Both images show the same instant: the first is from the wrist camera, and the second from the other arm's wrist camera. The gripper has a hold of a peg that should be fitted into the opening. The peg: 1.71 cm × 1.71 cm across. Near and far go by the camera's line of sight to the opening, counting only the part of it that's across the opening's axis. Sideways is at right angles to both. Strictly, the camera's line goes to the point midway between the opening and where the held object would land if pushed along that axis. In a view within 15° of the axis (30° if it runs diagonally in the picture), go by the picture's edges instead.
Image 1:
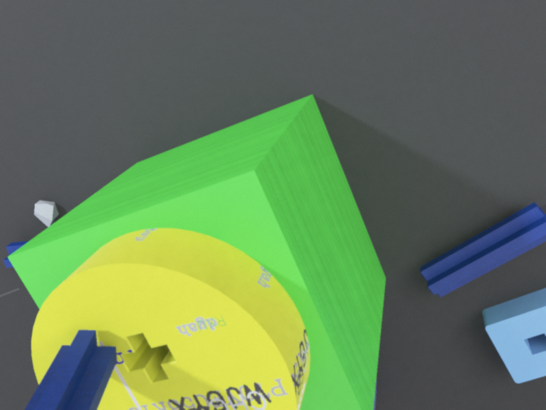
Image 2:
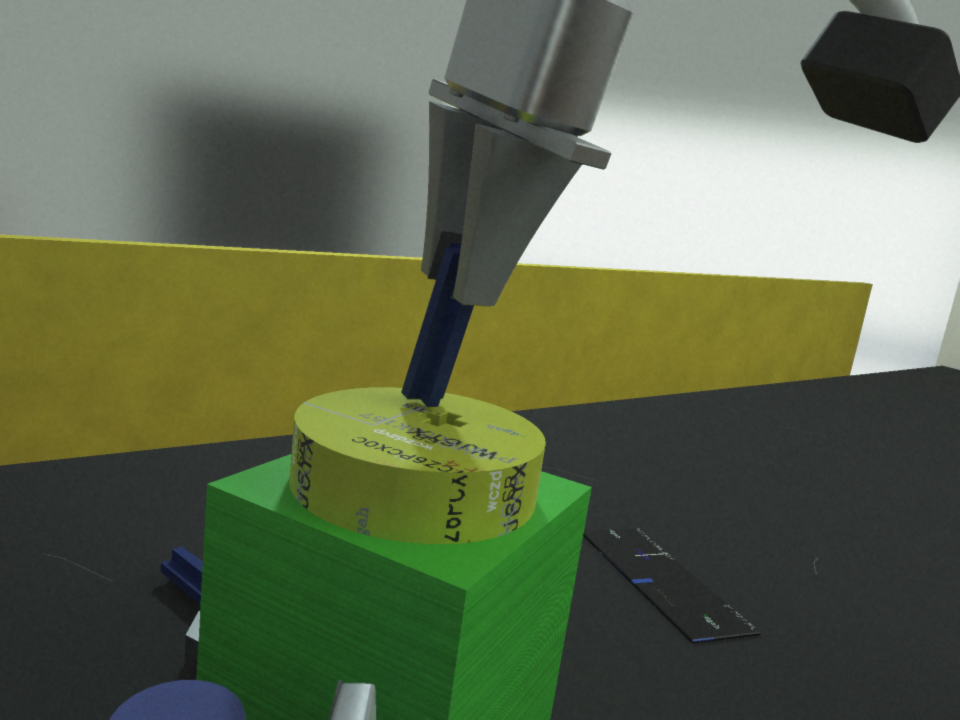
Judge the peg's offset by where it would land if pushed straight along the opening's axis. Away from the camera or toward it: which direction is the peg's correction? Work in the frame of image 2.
Toward the camera.

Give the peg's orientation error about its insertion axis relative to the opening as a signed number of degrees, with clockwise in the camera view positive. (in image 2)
25.1°

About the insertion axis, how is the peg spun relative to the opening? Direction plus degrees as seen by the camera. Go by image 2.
CW 25.1°

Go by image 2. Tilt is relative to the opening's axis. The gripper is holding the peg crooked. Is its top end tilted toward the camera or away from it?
toward

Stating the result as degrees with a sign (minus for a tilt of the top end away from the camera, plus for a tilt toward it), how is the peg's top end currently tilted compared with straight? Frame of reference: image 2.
+9.4°

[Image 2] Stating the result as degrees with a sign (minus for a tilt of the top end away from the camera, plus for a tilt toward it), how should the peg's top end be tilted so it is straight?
-9.4°

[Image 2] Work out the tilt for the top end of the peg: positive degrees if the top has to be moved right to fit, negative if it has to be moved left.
-10.1°

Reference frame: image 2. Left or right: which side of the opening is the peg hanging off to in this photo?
left

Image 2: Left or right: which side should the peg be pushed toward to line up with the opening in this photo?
right

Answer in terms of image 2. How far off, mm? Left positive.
9.1 mm
